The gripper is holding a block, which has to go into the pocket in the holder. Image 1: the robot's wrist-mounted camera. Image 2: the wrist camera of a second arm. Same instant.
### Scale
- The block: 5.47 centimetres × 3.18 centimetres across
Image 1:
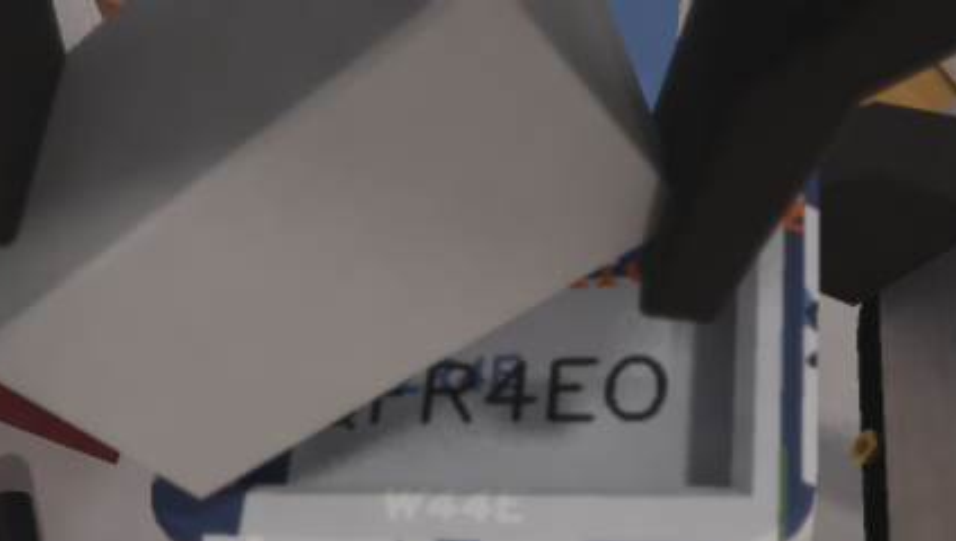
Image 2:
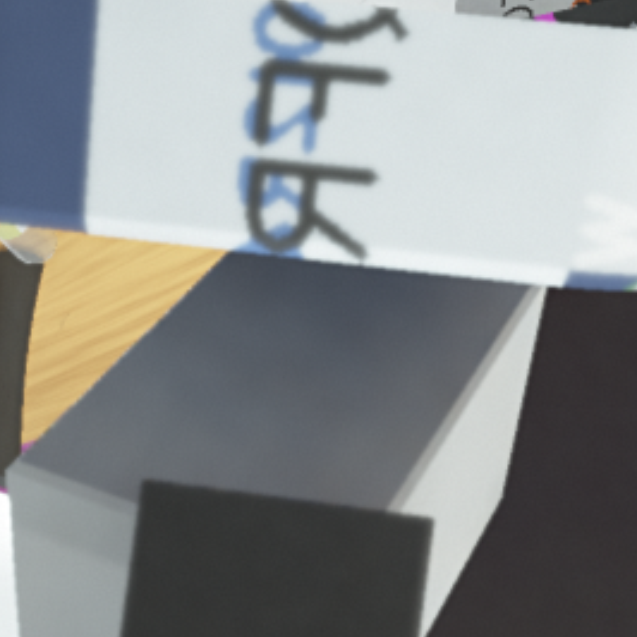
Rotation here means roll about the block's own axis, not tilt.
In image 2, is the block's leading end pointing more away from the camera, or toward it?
toward
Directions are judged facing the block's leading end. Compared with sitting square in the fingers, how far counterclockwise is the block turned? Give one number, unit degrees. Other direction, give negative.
-19
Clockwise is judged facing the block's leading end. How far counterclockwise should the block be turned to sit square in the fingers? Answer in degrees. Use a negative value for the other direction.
19
